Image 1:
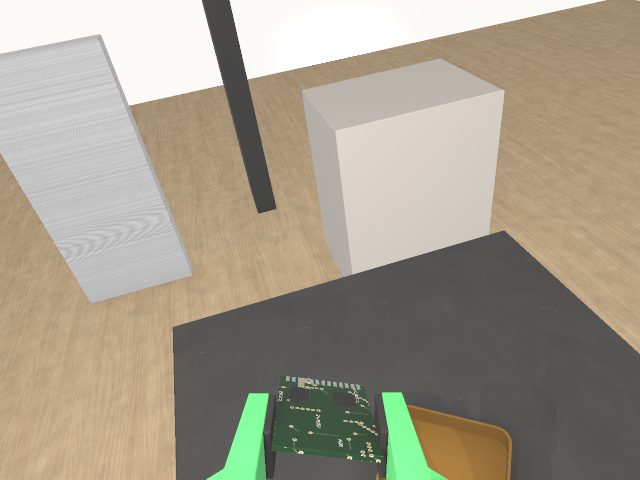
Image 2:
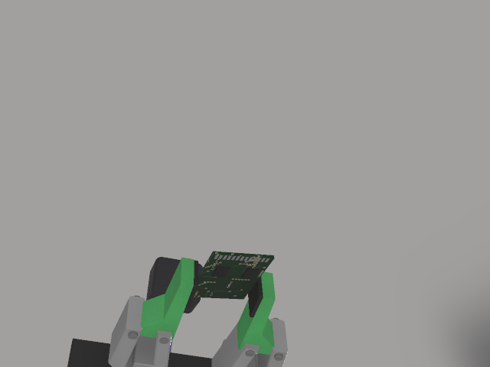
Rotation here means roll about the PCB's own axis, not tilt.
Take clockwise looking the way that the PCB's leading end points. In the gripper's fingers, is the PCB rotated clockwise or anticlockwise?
clockwise
